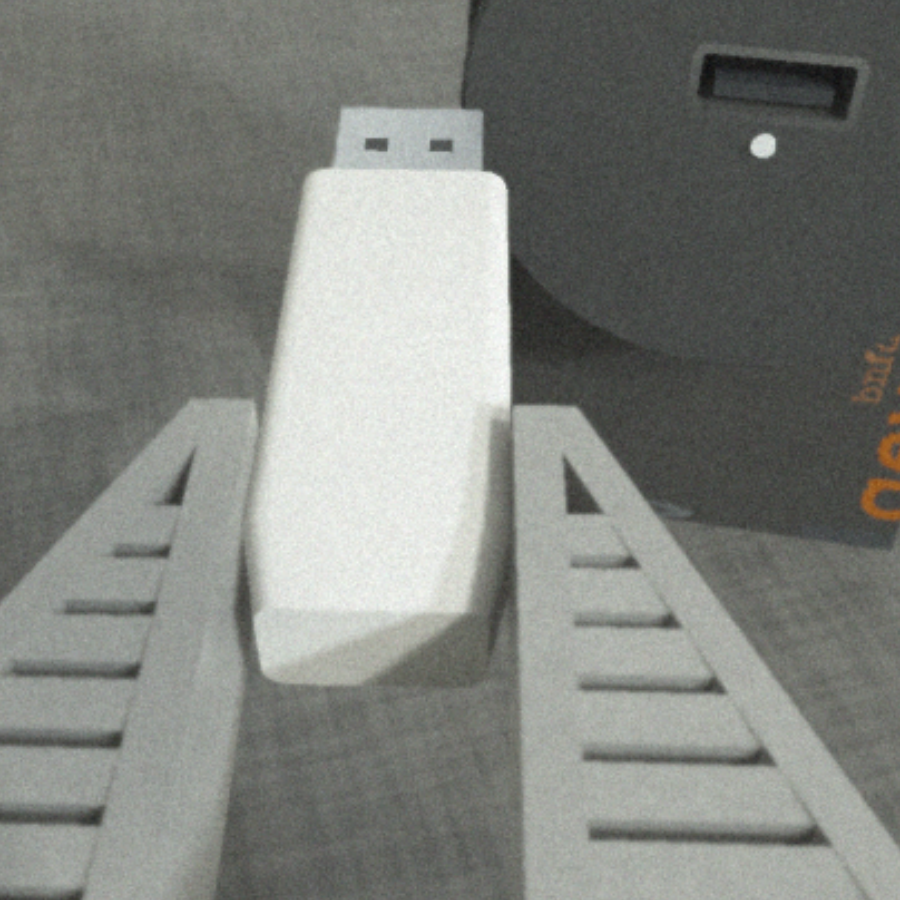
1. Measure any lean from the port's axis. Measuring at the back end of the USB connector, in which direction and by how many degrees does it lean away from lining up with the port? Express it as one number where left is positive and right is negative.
-9°

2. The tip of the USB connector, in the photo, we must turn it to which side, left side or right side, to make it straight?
right

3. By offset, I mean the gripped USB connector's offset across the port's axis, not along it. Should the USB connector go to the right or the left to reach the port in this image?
The right

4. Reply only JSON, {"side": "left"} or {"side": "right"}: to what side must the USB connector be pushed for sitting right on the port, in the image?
{"side": "right"}

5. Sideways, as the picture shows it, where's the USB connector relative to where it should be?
Too far left

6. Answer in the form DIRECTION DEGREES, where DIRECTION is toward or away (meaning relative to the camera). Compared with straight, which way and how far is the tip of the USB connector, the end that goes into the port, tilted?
toward 4

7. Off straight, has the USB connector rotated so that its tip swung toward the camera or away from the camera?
Toward the camera

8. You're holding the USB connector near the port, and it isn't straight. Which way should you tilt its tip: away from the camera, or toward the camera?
away

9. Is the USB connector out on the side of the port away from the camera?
Yes

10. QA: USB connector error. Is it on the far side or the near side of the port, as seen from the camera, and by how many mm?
Far side, 8.4 mm

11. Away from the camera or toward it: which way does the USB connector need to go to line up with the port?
toward
